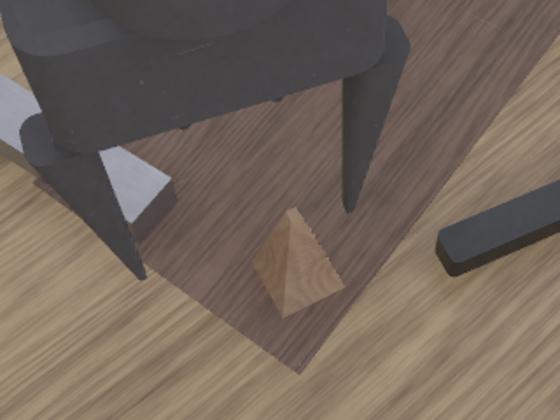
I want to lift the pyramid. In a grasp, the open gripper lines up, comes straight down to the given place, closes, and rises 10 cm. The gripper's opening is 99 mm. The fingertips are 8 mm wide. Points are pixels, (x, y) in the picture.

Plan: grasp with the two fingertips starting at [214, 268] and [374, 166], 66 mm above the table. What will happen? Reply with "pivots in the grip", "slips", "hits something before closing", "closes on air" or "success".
success
